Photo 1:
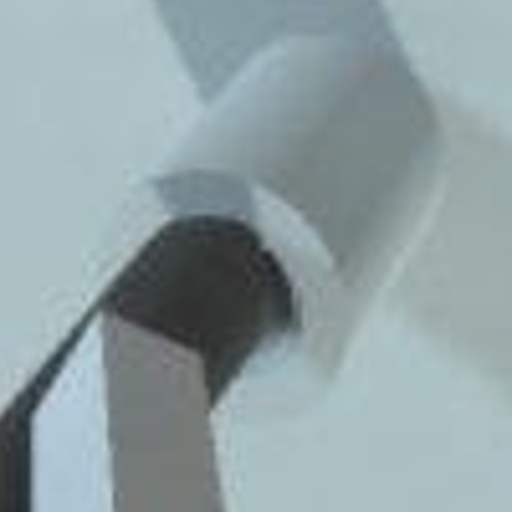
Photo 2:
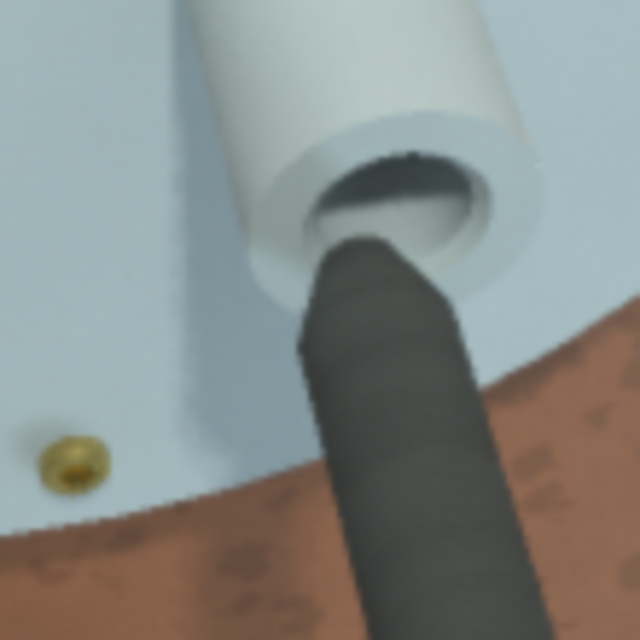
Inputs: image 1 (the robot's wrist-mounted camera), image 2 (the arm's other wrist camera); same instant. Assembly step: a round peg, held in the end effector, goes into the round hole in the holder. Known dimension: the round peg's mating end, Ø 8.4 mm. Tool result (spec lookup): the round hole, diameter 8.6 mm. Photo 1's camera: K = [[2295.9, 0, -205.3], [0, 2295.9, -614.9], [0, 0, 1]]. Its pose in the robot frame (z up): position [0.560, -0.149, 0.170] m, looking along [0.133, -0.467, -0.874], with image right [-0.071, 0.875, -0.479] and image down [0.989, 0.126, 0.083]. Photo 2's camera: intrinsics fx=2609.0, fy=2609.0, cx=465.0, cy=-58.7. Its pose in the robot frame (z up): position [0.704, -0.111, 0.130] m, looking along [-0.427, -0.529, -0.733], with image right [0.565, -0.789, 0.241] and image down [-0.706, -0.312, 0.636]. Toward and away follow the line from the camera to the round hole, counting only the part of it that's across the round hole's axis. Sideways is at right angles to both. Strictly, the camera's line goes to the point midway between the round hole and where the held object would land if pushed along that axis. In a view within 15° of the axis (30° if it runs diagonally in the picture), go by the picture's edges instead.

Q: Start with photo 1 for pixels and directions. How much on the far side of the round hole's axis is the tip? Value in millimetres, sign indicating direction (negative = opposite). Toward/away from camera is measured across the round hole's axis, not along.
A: -3
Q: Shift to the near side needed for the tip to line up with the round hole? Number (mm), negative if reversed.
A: -3
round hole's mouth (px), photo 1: (221, 297)
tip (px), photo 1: (232, 251)
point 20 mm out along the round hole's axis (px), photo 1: (104, 456)
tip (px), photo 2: (357, 263)
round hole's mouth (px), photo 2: (397, 223)
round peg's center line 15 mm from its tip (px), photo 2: (420, 487)
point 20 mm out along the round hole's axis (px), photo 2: (492, 527)
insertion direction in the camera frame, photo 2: [-0.24, -0.64, 0.73]
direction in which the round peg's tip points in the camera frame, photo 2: [-0.23, -0.64, 0.73]
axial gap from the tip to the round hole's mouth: 0 mm
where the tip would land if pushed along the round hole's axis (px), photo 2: (356, 261)
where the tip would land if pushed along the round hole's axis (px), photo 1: (233, 250)
